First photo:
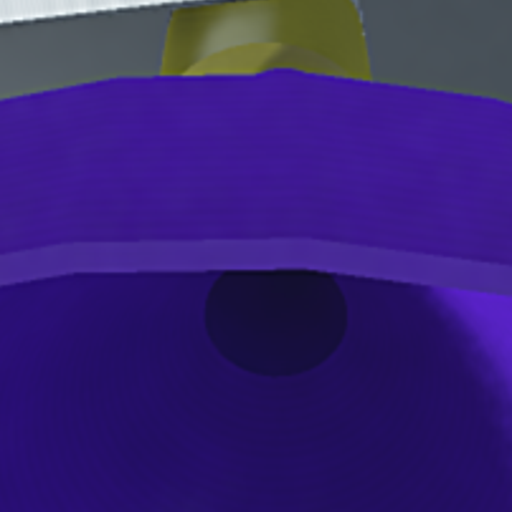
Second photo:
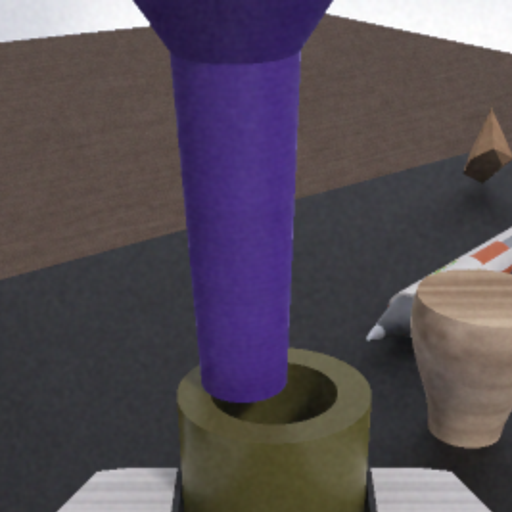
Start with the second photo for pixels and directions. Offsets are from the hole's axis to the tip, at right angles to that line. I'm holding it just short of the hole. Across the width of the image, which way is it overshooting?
To the left.
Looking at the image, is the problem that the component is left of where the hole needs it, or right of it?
It's left of it.
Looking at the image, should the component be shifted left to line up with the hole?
No
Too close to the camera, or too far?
Too far.
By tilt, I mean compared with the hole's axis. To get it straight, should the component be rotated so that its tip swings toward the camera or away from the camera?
Toward the camera
